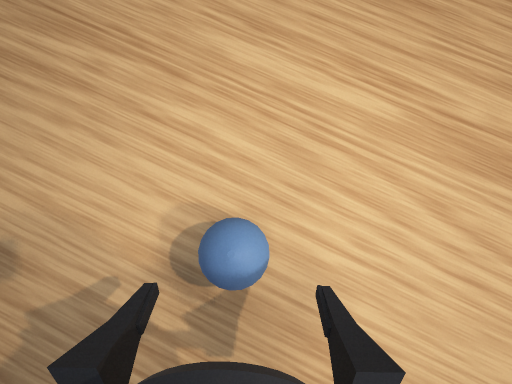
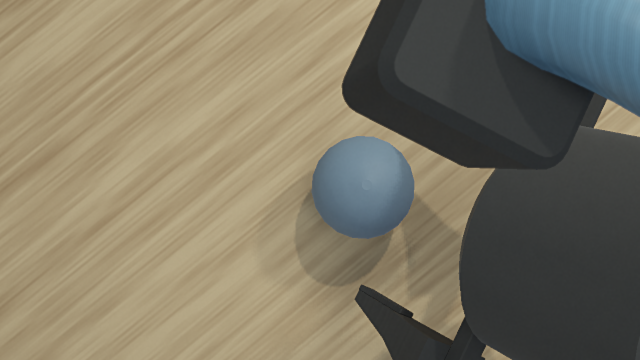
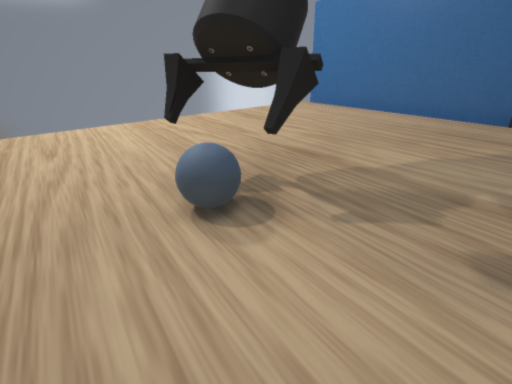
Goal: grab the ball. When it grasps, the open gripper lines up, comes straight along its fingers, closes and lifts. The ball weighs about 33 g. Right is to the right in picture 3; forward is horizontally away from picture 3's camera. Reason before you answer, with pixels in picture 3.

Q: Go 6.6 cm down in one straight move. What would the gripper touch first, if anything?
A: Path of the gripper's tip: (214, 126) to (221, 204)
Height above the table: 5.6 cm to -1.0 cm
After 5.4 cm, a finger hits the table at (268, 204).
Answer: The table
